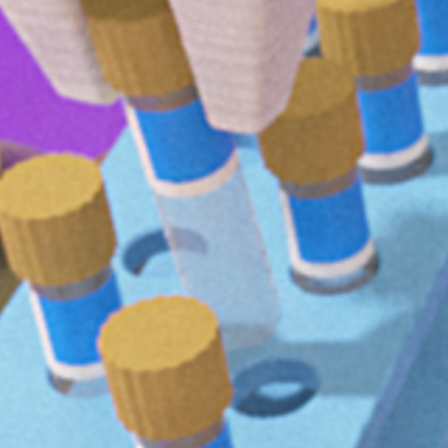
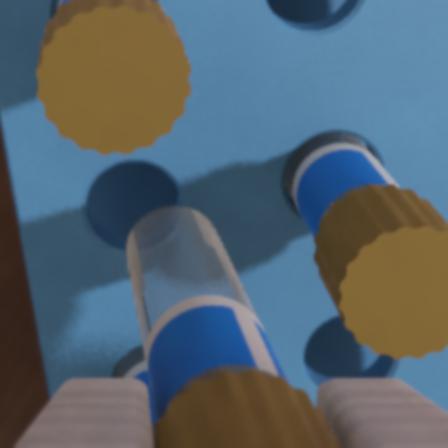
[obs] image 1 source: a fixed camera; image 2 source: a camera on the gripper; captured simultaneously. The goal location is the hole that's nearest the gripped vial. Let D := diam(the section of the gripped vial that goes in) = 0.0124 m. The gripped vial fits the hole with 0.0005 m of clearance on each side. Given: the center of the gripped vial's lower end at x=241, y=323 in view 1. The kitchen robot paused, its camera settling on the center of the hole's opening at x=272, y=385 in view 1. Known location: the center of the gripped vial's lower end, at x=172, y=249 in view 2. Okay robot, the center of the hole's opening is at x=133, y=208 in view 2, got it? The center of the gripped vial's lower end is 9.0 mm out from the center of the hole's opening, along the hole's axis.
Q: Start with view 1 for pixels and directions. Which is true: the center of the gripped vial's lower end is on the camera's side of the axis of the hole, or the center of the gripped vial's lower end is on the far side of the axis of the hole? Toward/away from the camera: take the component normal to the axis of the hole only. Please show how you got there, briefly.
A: View 1: leading end at x=241, y=323, hole at x=272, y=385
View 2: leading end at x=172, y=249, hole at x=133, y=208
Let g be the gap along the axis, d the offset away from view 1's camera, and s the offset to the right in view 1
s ≈ -2.6 mm
In view 1 it looks 9.6 mm out along the axis: 0.77 g + 0.64 d = 9.6
In view 2 it looks 5.9 mm out along the axis: 0.39 g + 0.81 d + 0.43 s = 5.9
Solving: g = 8.8 mm, d = 4.4 mm
=> Far side
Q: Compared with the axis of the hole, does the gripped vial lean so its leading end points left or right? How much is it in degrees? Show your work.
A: Leading end at x=241, y=323
50 mm back along its center line: x=155, y=43
If it were straight, that would be at x=177, y=28
The difference has a component of 24.8 px left
At about 7.75 px/mm, that's 24.8 / 7.75 = 3.2 mm
Its back end leans asin(3.2 / 50) = 4° that way, so its leading end points right
=> 4° right
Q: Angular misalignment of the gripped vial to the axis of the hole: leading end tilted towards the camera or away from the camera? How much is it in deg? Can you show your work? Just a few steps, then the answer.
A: Leading end at x=241, y=323
50 mm back along its center line: x=155, y=43
If it were straight, that would be at x=177, y=28
The difference has a component of 9.4 px towards the camera
At about 4.03 px/mm, that's 9.4 / 4.03 = 2.3 mm
Its back end leans asin(2.3 / 50) = 3° that way, so its leading end points away from the camera
=> 3° away
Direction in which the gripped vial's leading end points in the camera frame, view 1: [0.14, 0.75, 0.64]
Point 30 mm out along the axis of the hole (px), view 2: x=149, y=317
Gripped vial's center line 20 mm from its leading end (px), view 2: x=194, y=315
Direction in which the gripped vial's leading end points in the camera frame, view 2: [-0.05, -0.17, 0.99]
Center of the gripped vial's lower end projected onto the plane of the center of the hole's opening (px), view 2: x=166, y=220
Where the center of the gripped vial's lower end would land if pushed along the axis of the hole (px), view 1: x=251, y=371
